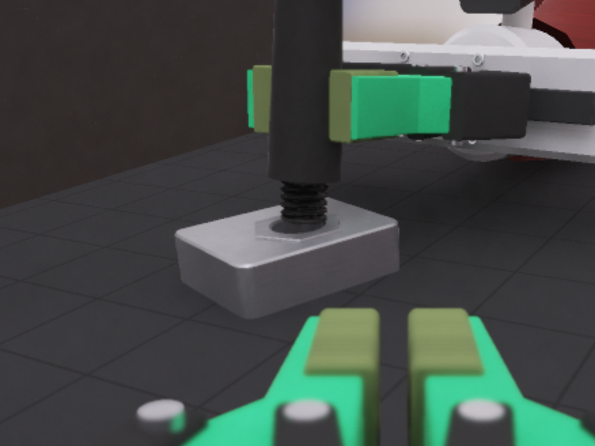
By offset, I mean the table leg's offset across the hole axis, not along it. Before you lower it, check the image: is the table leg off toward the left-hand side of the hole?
No
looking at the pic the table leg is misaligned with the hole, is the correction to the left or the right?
to the left
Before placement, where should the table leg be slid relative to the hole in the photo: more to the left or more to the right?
It should be slid more to the left.
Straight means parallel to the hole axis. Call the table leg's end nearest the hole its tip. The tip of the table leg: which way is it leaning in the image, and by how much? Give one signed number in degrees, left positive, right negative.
6.3°
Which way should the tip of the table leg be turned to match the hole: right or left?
Right
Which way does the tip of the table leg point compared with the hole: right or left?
Left
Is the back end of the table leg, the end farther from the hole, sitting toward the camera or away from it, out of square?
Away from it
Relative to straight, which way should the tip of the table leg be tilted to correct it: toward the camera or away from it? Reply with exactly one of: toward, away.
away
